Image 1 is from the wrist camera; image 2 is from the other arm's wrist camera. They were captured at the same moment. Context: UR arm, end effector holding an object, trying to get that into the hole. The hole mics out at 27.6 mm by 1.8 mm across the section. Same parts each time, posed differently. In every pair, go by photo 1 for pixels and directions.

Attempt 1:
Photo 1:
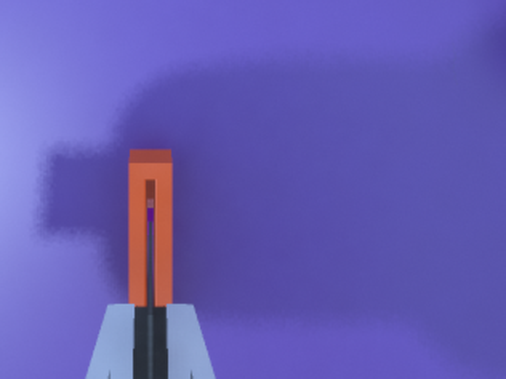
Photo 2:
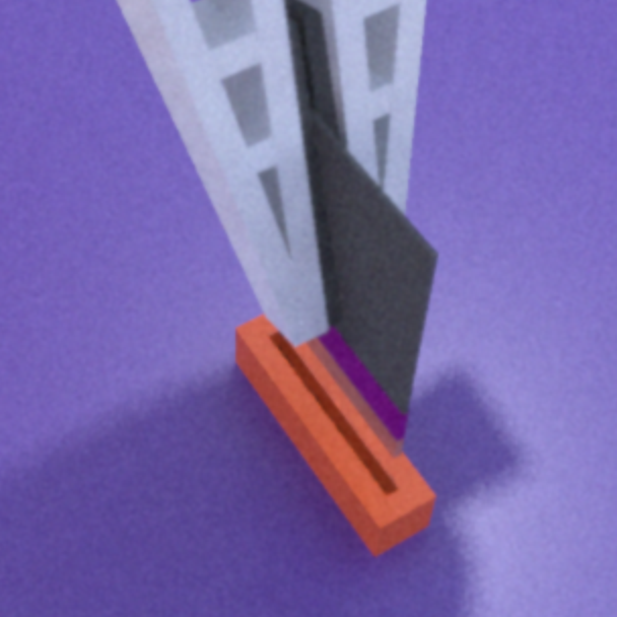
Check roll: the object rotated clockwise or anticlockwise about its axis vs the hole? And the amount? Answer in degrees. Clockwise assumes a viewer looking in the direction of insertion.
0 degrees
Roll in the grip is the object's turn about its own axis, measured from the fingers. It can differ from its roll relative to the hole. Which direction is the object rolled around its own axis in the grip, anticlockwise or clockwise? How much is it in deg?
0 degrees
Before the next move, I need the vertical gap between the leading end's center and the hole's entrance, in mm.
8.2 mm

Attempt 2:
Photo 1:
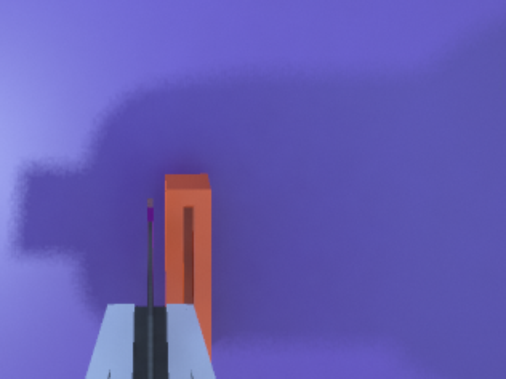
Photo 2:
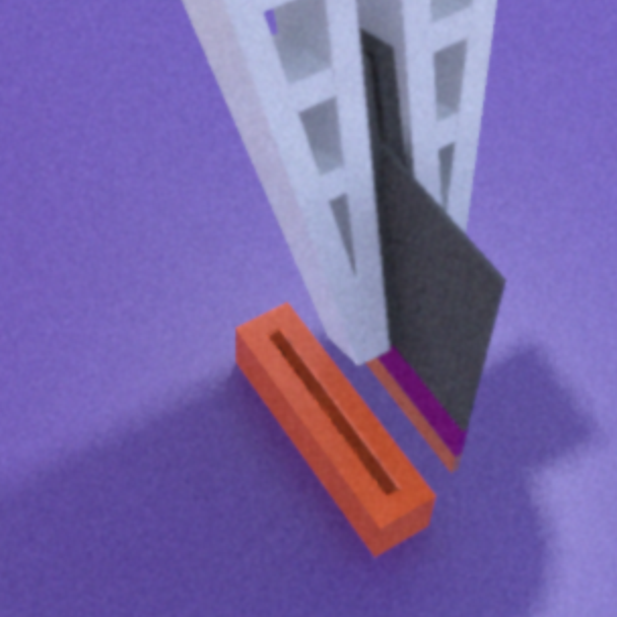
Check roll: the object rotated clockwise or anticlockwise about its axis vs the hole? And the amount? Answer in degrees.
0 degrees
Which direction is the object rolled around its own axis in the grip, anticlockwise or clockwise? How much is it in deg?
0 degrees
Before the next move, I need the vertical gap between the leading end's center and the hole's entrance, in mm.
2.5 mm

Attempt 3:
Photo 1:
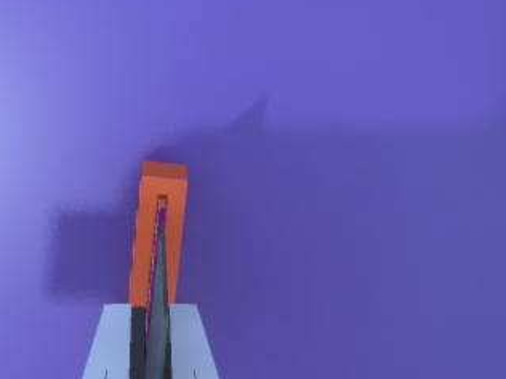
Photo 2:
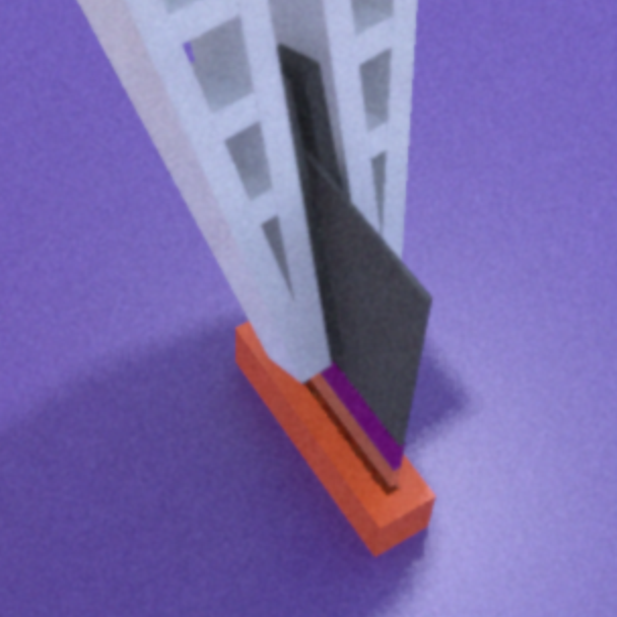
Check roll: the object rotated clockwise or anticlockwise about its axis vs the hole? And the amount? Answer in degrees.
0 degrees
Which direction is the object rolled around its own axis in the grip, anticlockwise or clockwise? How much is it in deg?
Clockwise, 6 degrees
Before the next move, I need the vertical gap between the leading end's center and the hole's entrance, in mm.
1.2 mm

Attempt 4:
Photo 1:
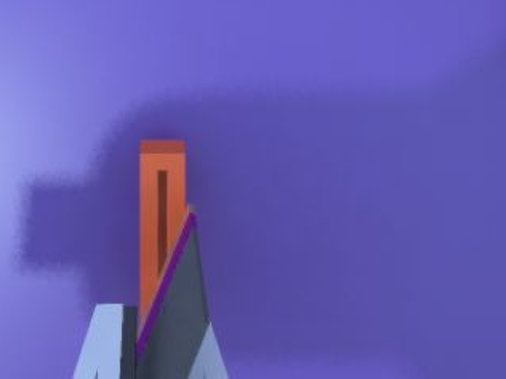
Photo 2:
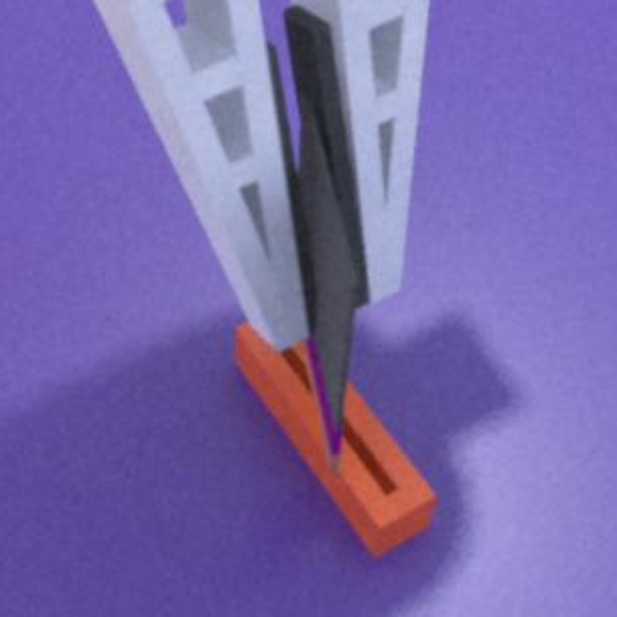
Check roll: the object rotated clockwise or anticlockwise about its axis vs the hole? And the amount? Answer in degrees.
Clockwise, 22 degrees
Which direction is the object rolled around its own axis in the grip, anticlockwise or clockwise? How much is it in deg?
Clockwise, 22 degrees
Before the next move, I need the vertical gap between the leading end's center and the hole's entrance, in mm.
1.5 mm
